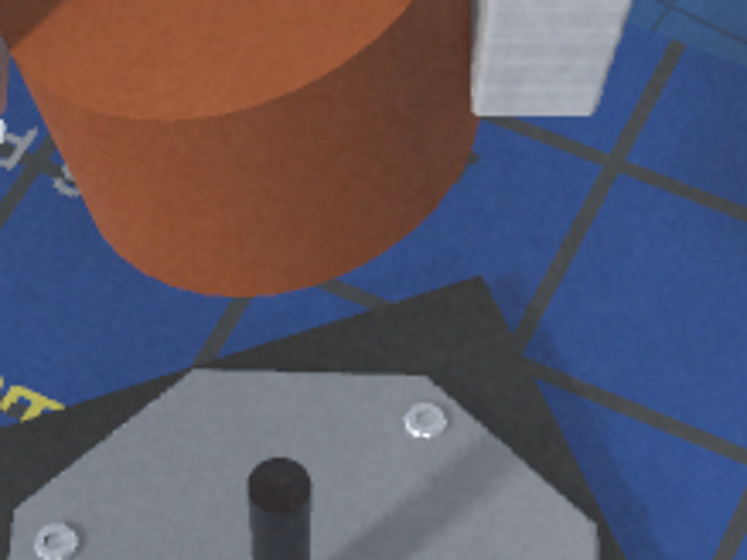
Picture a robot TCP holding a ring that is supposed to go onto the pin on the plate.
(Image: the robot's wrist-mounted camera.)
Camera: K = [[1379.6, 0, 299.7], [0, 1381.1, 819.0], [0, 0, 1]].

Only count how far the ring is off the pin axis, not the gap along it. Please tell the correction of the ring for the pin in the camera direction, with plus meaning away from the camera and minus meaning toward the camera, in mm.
-9.7 mm

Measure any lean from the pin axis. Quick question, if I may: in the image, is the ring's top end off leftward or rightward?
It is off 12° leftward.

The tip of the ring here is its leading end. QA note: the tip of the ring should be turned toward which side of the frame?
Left
